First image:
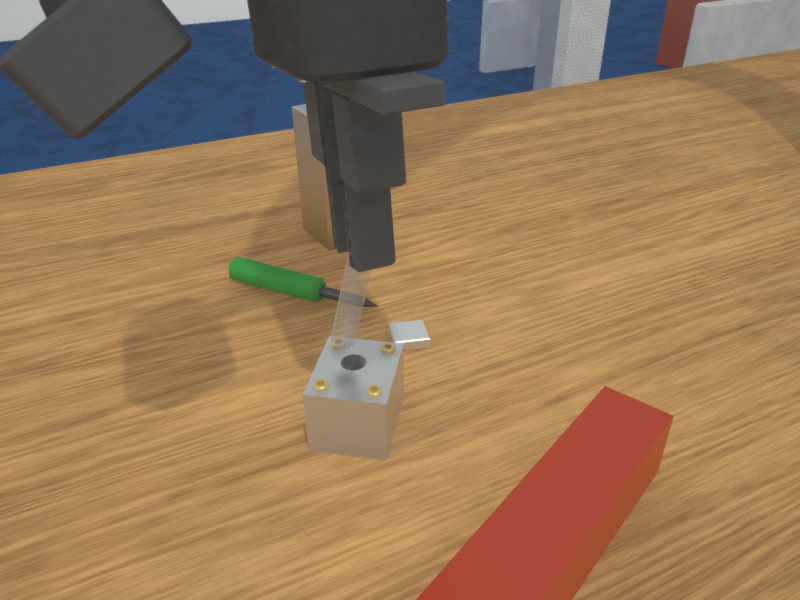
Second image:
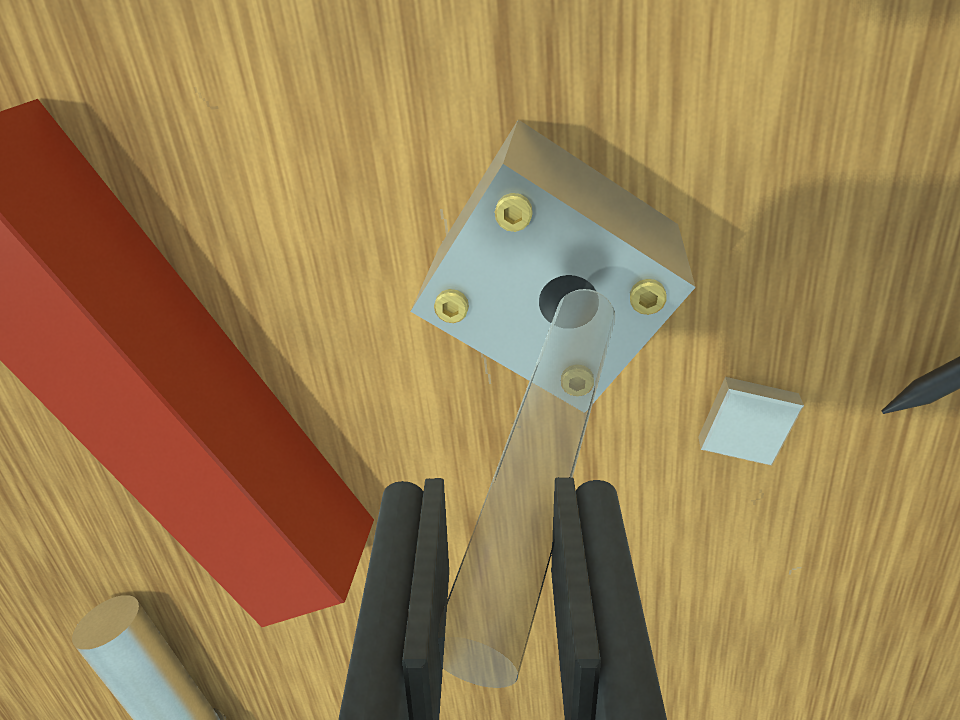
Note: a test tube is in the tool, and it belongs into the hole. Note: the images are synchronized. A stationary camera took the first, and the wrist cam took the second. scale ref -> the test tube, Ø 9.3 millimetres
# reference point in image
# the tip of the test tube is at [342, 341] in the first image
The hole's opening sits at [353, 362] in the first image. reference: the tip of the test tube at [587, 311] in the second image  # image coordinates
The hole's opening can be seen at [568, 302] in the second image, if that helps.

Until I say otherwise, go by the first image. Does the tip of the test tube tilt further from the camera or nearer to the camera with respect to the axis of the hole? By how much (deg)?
7° further
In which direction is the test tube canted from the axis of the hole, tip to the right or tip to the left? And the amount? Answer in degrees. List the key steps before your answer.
Tip at [342, 341]
30 mm back along its center line: [355, 281]
If it were straight, that would be at [338, 274]
The difference has a component of 17.0 px to the right
At about 2.77 px/mm, that's 17.0 / 2.77 = 6.1 mm
Its rear end leans asin(6.1 / 30) = 12° that way, so its tip points to the left
=> 12° left
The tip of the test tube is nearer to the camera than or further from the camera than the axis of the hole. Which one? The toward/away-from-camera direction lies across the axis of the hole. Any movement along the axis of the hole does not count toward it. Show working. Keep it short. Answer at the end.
The first image: tip at [342, 341], hole at [353, 362]
The second image: tip at [587, 311], hole at [568, 302]
Let g be the gap along the axis, d the offset away from the first image's camera, and s the offset to the right in the first image
s ≈ -3.8 mm
In the first image it looks 8.2 mm out along the axis: 0.79 g + 0.61 d + 0.01 s = 8.2
In the second image it looks 3.0 mm across the axis (right is positive): 0.96 d - 0.28 s = 3.0
Solving: g = 8.9 mm, d = 2.0 mm
=> Further
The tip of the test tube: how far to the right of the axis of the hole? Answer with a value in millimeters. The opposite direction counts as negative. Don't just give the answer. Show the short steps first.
Tip at [342, 341], hole at [353, 362]
Gap along the axis ≈ 8.9 mm
Pushed straight in, it lands at [343, 359]
Its miss has a component of 9.7 px to the left
Scale that way ≈ 2.55 px/mm
Offset = 9.7 / 2.55 = 3.8 mm
=> -3.8
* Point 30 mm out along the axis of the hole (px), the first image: [350, 297]
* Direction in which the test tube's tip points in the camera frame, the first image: [-0.21, 0.76, 0.61]
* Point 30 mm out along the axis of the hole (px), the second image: [563, 402]
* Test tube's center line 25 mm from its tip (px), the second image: [551, 420]
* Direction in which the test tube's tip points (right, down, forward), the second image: [0.29, -0.64, 0.71]
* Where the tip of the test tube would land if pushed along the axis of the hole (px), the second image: [587, 286]
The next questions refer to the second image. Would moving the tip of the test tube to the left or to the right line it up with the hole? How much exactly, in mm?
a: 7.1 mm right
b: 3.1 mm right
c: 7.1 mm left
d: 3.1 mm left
d
